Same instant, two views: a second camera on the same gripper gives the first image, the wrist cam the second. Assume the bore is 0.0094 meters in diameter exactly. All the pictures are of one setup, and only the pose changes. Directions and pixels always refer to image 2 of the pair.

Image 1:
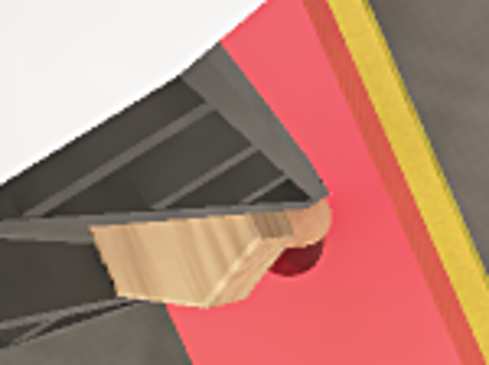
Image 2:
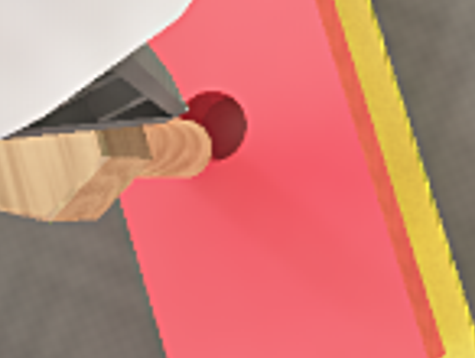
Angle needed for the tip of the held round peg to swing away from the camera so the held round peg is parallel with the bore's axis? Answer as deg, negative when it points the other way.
1
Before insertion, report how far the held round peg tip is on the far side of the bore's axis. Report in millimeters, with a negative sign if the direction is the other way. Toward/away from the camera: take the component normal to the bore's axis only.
2
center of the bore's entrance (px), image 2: [211, 126]

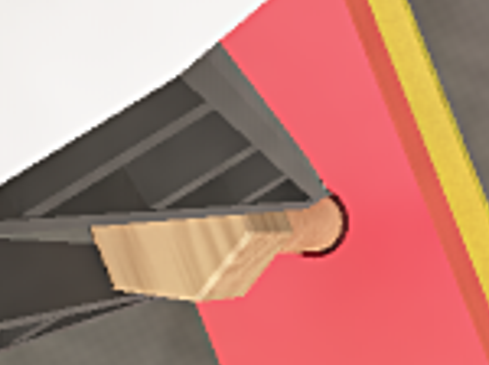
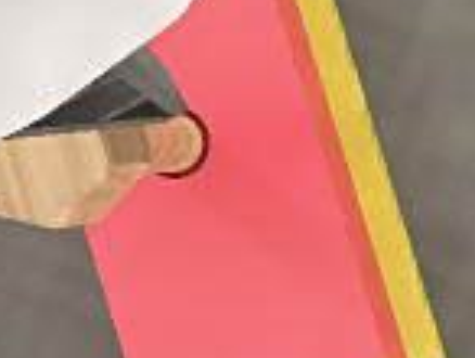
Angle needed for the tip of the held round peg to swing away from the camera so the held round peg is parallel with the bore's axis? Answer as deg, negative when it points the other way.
0
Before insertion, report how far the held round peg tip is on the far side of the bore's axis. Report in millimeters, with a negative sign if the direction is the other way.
0
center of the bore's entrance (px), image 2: [174, 142]

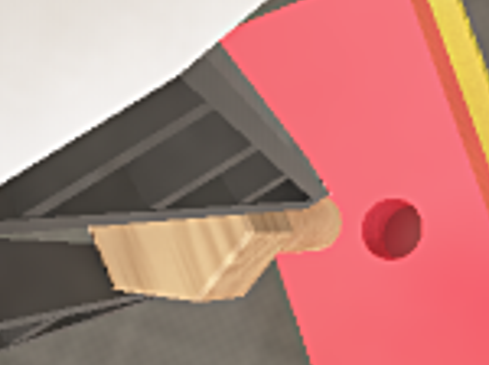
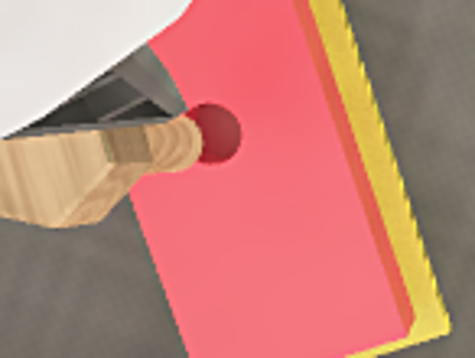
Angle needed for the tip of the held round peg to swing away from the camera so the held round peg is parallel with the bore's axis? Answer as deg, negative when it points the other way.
1
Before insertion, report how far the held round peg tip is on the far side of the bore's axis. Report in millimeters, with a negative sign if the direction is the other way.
-2
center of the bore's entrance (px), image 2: [210, 134]

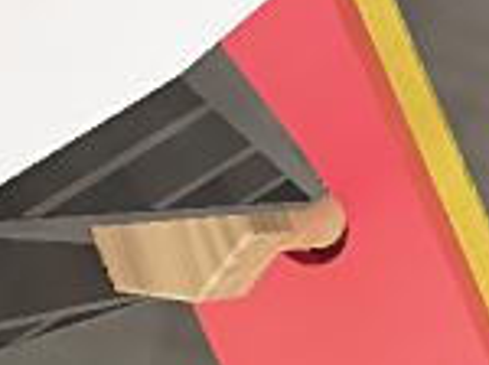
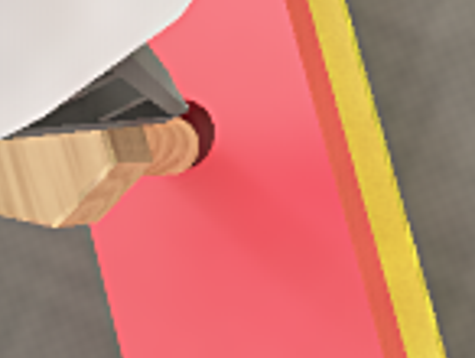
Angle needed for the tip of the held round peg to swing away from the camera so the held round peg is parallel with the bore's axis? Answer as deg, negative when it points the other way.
-5
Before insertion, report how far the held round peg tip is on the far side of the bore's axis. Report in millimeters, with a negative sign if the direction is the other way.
1
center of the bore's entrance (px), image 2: [179, 134]

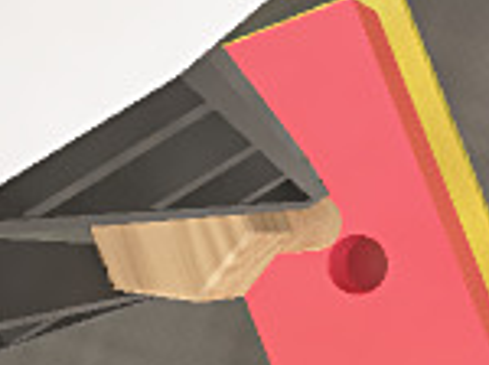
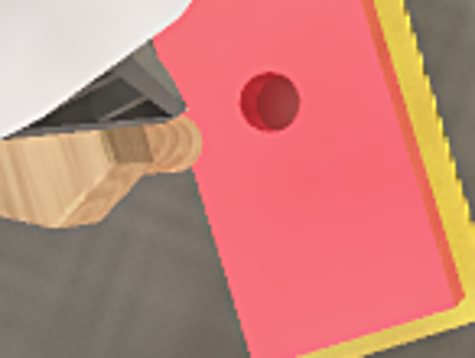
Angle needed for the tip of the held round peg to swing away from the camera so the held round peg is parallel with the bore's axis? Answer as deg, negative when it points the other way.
0
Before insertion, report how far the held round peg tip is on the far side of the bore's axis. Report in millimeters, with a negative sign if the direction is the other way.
4
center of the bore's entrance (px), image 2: [270, 102]
